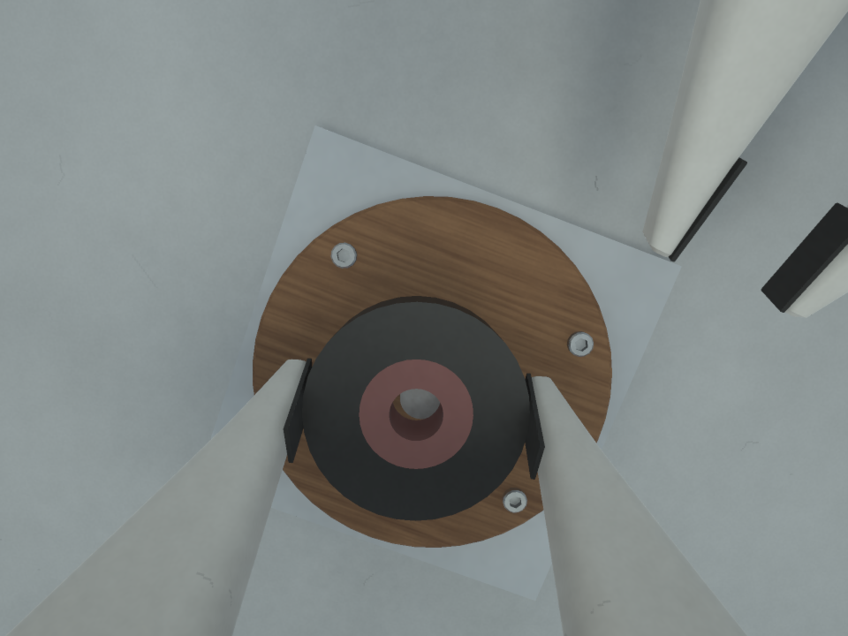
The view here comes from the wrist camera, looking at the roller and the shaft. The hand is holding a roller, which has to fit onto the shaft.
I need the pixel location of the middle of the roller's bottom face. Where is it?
(416, 396)
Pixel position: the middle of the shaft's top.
(421, 398)
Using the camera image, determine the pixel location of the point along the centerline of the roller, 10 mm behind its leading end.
(416, 412)
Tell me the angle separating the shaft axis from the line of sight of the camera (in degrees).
16°
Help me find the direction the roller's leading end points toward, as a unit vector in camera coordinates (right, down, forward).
[-0.01, -0.15, 0.99]
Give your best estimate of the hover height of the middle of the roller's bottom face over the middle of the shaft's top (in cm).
0.20 cm
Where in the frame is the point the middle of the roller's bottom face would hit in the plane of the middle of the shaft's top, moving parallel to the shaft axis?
(416, 394)
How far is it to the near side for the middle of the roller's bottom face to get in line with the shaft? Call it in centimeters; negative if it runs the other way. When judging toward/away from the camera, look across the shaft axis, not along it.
-0.08
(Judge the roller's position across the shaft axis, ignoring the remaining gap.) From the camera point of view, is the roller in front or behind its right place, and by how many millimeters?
In front, 0.8 mm
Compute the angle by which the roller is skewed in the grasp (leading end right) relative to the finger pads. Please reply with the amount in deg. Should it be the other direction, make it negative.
-1
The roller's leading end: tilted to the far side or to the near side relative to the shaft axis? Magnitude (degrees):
near side, 1°
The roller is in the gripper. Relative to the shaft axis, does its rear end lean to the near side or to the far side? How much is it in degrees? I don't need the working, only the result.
far side, 1°
